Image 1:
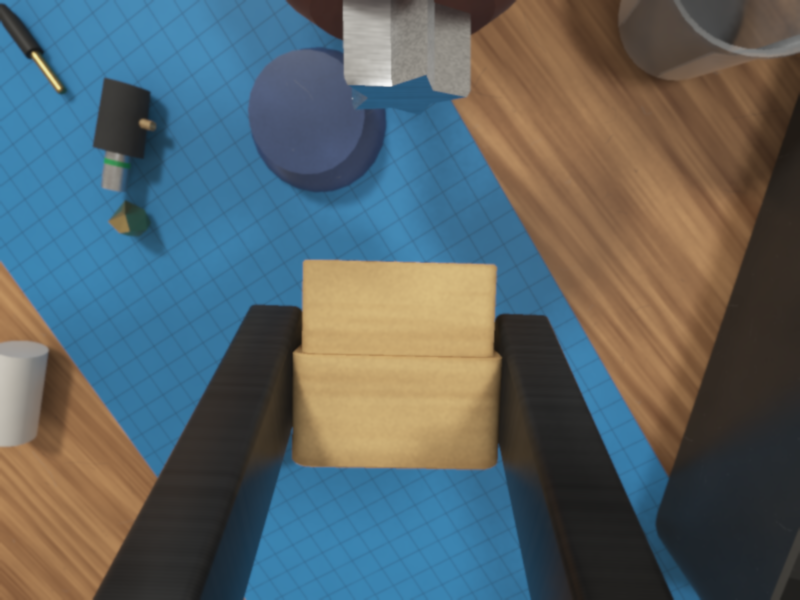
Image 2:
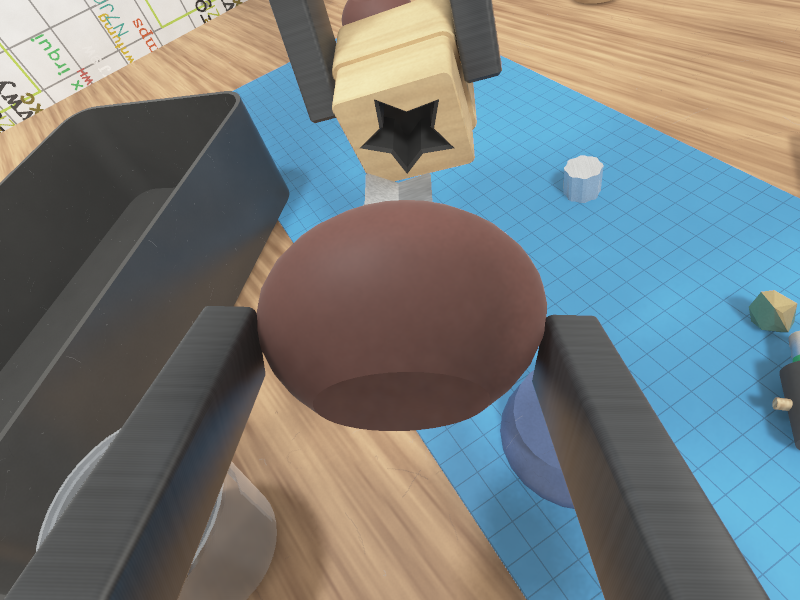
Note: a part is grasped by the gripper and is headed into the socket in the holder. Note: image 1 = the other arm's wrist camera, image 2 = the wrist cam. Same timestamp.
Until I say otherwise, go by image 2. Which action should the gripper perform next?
Shift the part 1.7 mm right and 4.9 mm farther from the camera. Then push it straight in.
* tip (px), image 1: (403, 97)
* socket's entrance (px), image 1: (398, 261)
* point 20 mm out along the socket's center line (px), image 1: (401, 158)
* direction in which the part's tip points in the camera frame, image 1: [0.01, 1.00, 0.08]
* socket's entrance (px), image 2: (406, 135)
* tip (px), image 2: (398, 202)
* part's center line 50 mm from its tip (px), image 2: (400, 402)
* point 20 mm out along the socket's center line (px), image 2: (405, 187)
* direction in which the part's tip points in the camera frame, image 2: [-0.01, -0.84, 0.54]
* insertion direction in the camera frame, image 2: [0.02, -0.85, 0.53]
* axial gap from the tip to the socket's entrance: 29.8 mm
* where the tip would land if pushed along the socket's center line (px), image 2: (401, 120)
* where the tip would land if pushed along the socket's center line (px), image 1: (398, 262)
